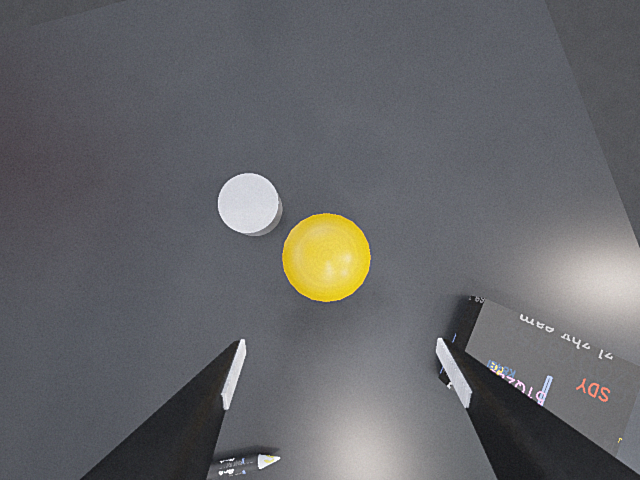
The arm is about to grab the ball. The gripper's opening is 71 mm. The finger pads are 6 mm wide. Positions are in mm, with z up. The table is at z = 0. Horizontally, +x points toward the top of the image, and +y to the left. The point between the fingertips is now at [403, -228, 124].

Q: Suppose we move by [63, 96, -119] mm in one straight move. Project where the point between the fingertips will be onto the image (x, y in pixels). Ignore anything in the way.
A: [204, 222]

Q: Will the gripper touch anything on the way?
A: Yes.

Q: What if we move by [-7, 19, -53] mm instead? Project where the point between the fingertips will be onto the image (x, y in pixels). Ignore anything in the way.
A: [299, 332]

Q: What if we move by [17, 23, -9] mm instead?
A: [281, 296]
